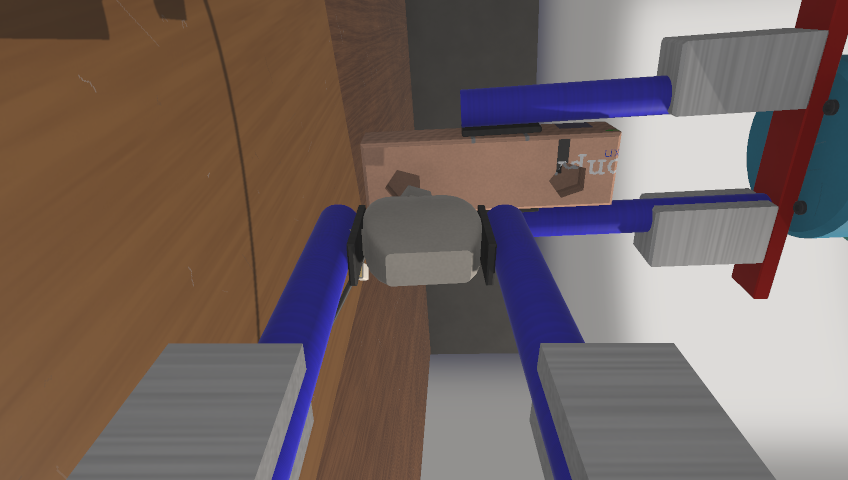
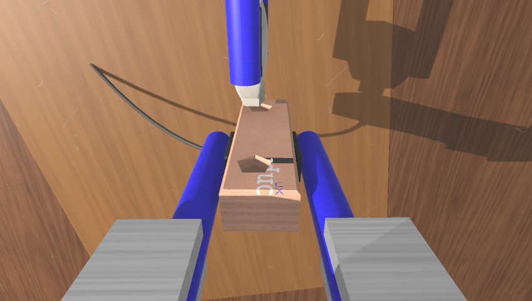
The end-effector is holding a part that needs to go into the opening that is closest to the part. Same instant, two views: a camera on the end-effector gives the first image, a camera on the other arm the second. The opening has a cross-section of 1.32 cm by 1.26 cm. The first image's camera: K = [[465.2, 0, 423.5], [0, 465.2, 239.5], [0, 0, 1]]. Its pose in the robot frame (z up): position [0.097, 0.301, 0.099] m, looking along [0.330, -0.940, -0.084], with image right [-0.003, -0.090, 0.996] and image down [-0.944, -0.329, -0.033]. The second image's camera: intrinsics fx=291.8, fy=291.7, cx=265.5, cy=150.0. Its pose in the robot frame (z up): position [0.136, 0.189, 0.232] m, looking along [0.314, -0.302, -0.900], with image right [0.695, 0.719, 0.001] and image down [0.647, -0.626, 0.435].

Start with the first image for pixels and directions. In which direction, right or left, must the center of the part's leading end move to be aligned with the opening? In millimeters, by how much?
Left, 3.9 mm
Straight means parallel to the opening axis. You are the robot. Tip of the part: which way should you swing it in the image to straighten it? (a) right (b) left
a
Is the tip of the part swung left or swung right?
It's swung left.
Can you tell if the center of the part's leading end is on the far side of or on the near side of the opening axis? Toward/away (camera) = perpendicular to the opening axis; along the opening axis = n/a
Far side
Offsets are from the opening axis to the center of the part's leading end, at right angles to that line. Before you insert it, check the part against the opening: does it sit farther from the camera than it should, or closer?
Farther
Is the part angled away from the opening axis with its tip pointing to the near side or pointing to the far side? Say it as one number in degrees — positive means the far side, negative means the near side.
1
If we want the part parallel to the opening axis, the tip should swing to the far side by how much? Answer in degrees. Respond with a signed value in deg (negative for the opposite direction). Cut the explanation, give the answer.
-1
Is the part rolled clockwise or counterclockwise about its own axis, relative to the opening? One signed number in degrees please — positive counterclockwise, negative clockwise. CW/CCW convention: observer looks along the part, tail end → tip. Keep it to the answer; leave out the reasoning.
-3
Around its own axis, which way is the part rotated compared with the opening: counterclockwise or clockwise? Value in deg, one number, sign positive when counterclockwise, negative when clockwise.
-3
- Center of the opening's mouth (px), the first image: (404, 187)
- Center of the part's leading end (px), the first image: (414, 201)
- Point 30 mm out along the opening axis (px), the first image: (400, 222)
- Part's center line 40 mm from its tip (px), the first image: (426, 255)
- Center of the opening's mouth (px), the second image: (260, 107)
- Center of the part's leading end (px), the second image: (252, 101)
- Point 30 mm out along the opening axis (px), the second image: (259, 50)
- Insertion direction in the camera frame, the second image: [0.00, 0.87, 0.49]
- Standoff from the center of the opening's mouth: 4.4 mm
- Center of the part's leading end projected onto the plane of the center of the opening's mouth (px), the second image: (252, 109)
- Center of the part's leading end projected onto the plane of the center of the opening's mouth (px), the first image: (414, 197)
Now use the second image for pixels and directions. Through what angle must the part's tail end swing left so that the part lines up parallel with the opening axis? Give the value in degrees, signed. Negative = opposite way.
0
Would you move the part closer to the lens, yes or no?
No
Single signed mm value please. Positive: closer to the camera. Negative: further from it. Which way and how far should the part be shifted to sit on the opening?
-3.3
